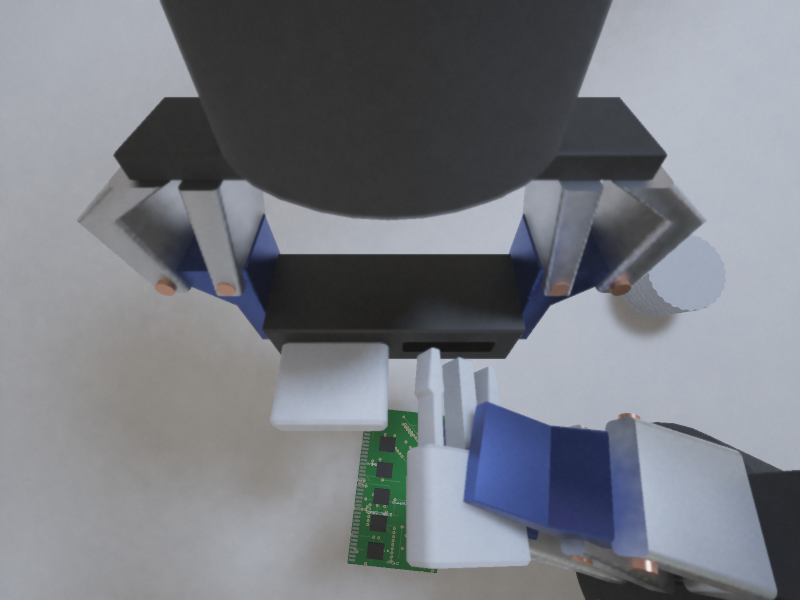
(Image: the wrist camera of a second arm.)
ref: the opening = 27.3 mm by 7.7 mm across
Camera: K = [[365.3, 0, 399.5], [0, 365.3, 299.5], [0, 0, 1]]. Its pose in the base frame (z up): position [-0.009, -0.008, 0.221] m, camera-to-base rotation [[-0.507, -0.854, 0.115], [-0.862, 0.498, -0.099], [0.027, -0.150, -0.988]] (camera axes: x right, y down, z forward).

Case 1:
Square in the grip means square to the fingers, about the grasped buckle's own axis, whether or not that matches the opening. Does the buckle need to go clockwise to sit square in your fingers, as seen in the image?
No

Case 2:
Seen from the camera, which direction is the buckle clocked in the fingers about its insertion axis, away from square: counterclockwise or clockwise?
clockwise

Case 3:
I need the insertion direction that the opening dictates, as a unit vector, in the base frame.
[0.79, -0.48, -0.37]

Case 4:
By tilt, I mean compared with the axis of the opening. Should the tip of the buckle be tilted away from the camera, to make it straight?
No

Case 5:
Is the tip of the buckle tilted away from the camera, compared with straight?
Yes

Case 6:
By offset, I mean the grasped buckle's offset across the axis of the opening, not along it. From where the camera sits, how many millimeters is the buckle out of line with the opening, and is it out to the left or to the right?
2.3 mm, to the right

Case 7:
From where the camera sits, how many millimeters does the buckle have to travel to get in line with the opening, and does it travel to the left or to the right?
2.3 mm, to the left

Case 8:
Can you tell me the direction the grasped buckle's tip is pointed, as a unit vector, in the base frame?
[0.77, -0.49, -0.41]

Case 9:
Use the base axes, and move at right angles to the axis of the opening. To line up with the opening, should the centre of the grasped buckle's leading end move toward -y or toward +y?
+y

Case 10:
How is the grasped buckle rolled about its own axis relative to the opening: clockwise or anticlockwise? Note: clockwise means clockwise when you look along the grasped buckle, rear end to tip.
clockwise

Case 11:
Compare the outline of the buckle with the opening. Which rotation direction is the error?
Clockwise

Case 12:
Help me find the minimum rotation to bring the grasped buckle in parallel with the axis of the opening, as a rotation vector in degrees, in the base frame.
[-1, -2, 1]

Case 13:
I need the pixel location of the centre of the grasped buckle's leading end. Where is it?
(457, 362)

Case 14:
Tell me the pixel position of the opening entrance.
(447, 347)

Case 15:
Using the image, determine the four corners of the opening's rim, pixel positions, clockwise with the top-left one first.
(402, 341), (496, 341), (490, 352), (402, 352)

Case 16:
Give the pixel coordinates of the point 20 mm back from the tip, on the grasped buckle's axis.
(462, 433)

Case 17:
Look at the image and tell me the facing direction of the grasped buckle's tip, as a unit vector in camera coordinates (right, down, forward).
[0.02, -0.84, 0.54]

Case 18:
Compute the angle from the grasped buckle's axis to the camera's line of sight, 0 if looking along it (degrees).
67

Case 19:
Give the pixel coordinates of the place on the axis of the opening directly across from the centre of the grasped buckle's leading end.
(449, 362)

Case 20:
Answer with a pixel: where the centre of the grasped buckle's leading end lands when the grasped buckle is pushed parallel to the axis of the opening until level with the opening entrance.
(455, 346)
